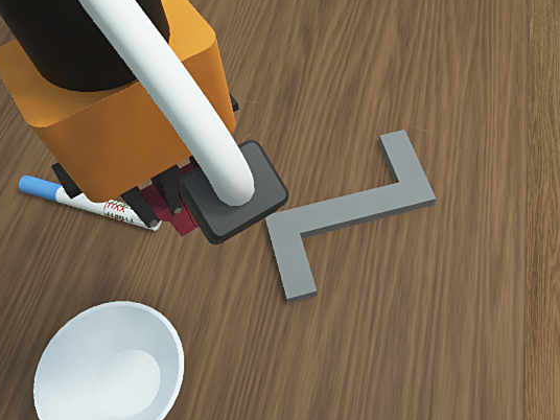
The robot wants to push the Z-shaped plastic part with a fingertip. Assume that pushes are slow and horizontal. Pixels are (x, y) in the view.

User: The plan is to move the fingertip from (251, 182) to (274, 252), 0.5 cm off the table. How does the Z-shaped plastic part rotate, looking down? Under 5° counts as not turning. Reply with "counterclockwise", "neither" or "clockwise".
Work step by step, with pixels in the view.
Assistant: In the view, it goes mostly down.
The center of mass is at (350, 210).
The push's line passes left of the center of mass.
Pushing down, left of the center of mass, turns it counterclockwise.
Answer: counterclockwise
